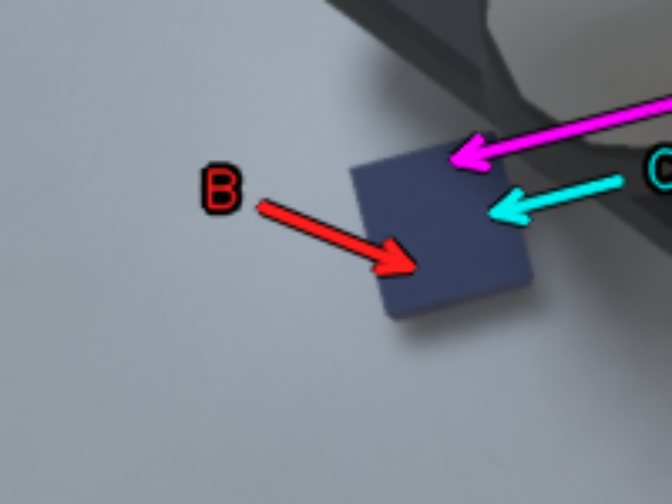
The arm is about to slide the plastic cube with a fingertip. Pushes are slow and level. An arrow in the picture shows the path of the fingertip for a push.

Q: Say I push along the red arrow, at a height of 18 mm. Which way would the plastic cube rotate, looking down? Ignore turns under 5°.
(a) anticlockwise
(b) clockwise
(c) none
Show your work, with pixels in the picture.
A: The push goes from [263, 207] to [409, 266].
In the picture, it goes mostly right.
The center of mass is at [443, 229].
The push's line passes below the center of mass.
Pushing right, below the center of mass, turns it counterclockwise.
Answer: a
